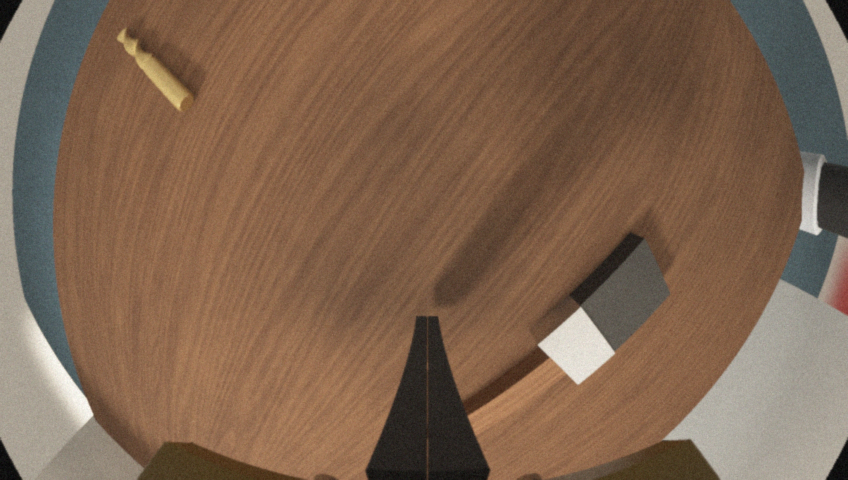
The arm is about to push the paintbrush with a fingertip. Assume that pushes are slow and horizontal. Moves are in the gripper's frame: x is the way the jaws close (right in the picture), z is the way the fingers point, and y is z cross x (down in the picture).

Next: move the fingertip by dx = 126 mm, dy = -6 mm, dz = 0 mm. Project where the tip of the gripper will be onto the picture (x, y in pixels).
(658, 296)

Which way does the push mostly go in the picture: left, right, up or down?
right

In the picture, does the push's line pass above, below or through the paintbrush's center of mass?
Above it

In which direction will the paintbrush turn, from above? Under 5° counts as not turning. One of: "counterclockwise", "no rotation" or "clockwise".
clockwise

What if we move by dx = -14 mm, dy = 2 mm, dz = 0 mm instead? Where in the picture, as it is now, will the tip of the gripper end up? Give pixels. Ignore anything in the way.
(396, 329)

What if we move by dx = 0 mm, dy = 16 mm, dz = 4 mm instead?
(427, 349)

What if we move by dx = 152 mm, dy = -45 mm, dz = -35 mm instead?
(746, 242)
